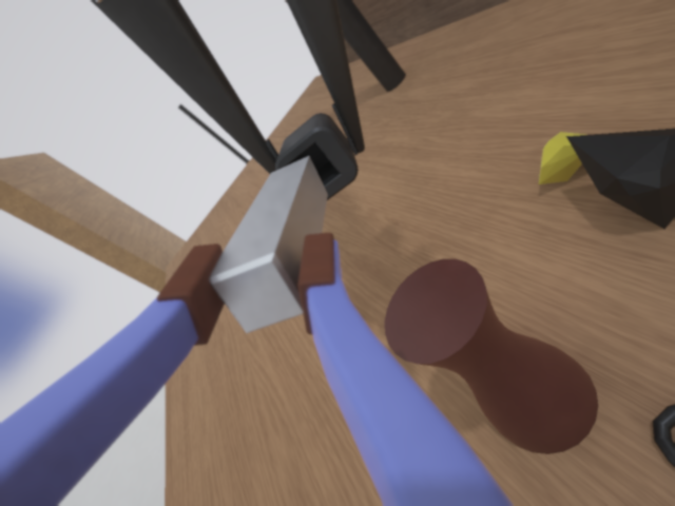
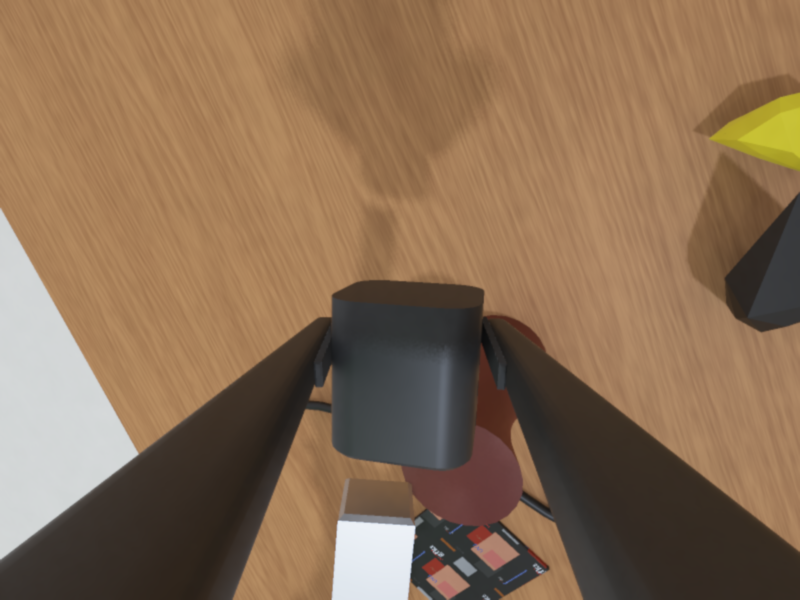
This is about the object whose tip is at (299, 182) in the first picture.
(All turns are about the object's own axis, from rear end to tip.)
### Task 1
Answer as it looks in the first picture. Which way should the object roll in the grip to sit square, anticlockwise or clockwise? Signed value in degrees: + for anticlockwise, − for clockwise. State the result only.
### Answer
-18
